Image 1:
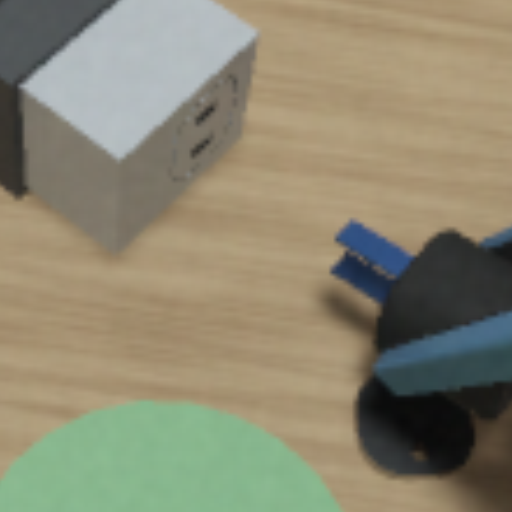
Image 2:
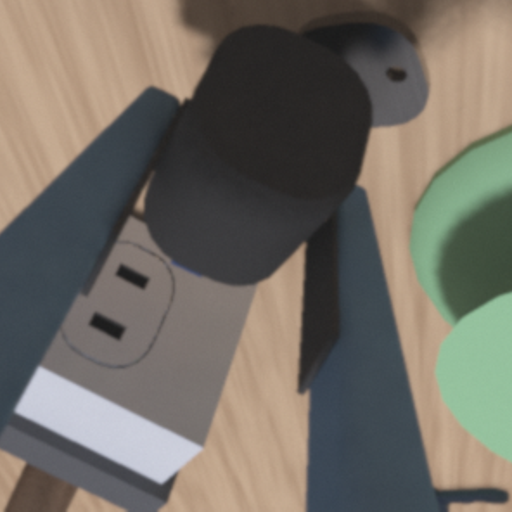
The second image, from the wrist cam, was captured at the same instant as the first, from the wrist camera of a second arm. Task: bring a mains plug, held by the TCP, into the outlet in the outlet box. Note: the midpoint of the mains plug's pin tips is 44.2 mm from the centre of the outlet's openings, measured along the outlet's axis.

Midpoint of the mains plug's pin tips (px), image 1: [340, 245]
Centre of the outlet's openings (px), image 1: [203, 130]
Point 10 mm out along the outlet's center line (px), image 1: [236, 153]
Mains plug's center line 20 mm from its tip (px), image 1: [416, 293]
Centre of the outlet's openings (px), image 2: [120, 300]
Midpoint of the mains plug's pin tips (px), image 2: [199, 237]
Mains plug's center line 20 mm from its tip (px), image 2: [231, 190]
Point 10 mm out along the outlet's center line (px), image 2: [132, 282]
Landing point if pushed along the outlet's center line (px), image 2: [135, 326]
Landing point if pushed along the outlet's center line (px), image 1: [188, 136]
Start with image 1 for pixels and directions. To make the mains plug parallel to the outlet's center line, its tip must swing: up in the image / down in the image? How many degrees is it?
3.8° up
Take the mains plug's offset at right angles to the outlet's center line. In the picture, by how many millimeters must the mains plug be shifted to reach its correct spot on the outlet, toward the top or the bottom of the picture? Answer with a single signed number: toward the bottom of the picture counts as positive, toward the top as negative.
-3.1 mm
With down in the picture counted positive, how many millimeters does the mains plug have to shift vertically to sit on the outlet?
-3.1 mm
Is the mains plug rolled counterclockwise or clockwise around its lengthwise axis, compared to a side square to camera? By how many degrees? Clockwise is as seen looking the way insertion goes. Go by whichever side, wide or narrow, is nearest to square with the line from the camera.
Hard to tell from this view: somewhere between 48.0° clockwise and 14.0° clockwise. I'd look again from closer, or from another side.
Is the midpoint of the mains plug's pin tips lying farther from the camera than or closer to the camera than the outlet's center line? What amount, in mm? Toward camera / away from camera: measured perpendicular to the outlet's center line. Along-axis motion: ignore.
6.2 mm closer
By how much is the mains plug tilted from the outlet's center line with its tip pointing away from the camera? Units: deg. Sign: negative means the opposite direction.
3.6
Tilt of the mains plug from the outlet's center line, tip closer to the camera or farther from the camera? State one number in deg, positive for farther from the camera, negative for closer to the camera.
3.6
